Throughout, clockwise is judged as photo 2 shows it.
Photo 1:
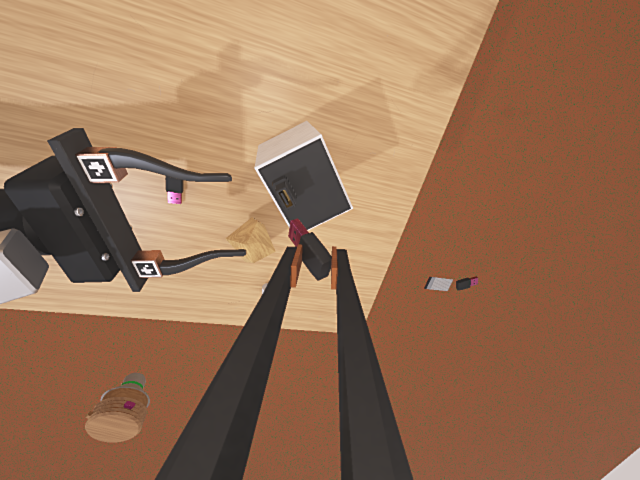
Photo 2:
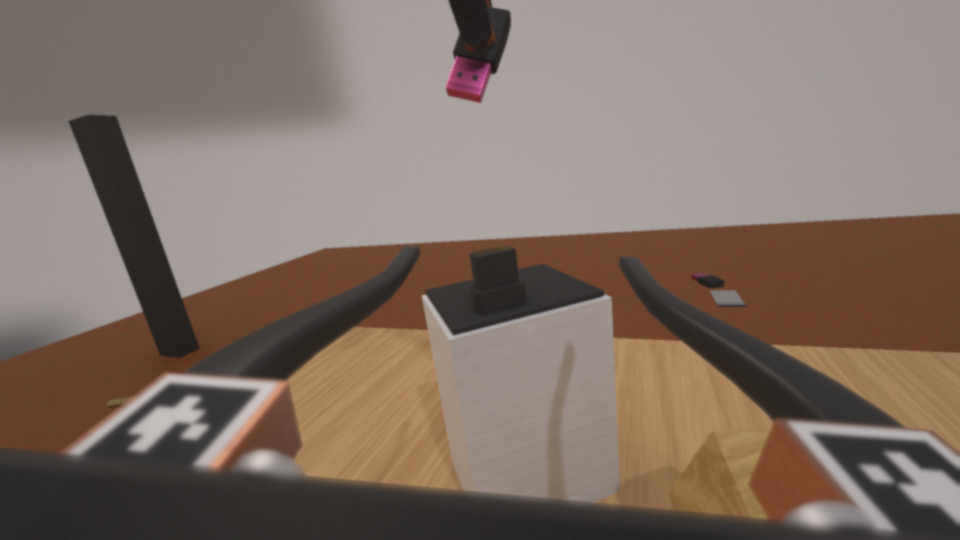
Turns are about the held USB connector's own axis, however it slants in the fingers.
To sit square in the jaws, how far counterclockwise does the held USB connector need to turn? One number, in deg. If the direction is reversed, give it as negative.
-12
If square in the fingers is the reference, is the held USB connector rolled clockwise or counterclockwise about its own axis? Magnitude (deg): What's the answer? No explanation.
Counterclockwise, 12°
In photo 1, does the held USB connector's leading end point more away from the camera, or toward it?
Away
